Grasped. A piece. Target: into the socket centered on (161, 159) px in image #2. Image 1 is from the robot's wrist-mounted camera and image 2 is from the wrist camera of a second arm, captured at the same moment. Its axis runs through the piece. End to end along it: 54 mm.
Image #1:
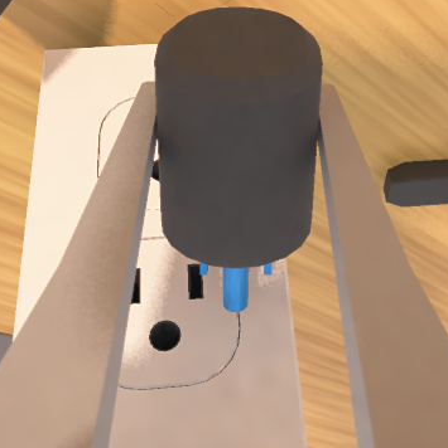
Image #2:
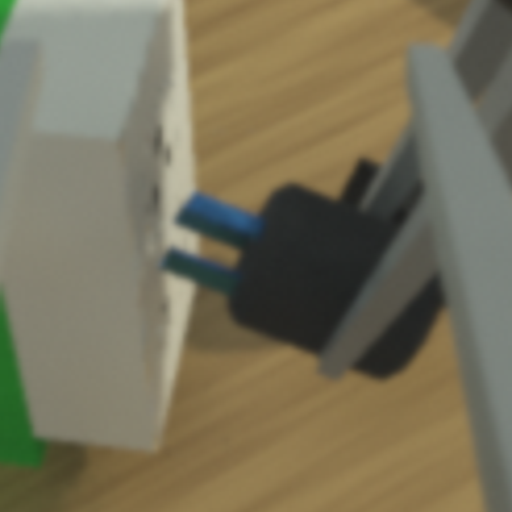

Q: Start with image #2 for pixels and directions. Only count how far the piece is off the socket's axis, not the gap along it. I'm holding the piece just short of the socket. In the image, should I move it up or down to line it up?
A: up

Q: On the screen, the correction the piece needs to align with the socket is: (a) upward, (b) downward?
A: (a) upward

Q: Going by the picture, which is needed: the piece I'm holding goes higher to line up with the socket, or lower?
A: higher

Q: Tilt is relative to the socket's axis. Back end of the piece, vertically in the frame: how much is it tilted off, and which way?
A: 16°, down

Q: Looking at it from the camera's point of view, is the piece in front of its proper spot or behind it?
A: front

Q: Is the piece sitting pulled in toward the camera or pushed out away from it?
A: Pulled in toward the camera, 9 mm.

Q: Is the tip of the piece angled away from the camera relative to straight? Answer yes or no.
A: no
